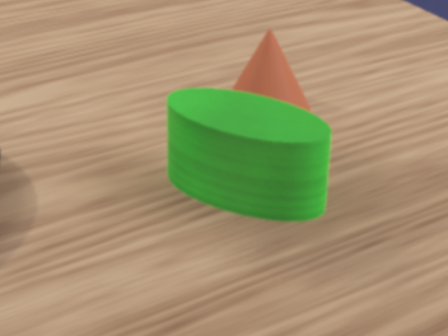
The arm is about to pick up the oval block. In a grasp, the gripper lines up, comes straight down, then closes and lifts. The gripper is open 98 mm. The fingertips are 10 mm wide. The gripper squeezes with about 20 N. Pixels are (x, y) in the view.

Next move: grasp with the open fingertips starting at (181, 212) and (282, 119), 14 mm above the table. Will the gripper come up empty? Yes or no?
No
